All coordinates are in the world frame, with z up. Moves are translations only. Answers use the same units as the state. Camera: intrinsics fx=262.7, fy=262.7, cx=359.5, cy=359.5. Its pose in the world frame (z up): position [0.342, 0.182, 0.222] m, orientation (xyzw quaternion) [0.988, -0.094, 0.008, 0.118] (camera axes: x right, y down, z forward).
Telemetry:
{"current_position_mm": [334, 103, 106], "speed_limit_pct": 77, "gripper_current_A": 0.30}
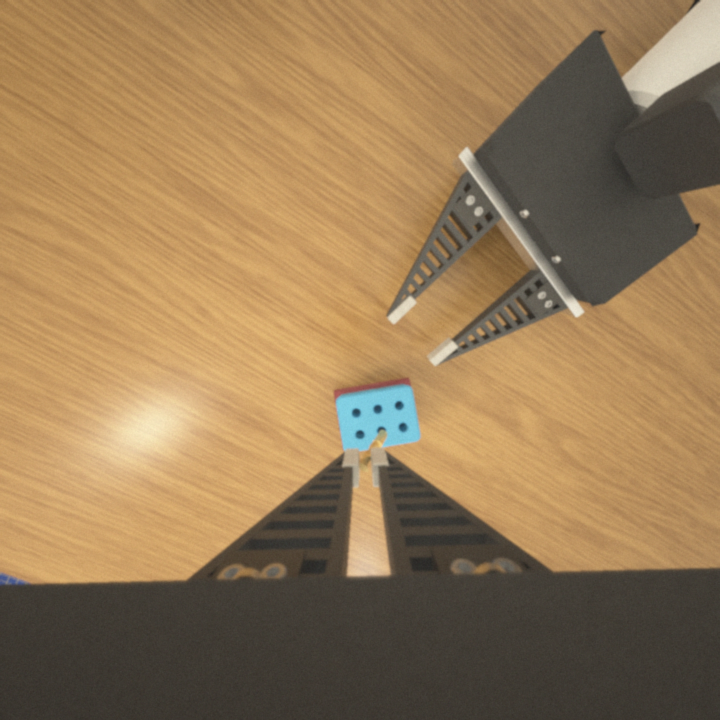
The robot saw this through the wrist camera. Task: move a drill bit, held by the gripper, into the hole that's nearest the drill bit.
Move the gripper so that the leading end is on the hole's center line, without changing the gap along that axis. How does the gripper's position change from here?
[0, -1, 0]
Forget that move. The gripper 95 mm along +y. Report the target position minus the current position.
[0, 95, 0]
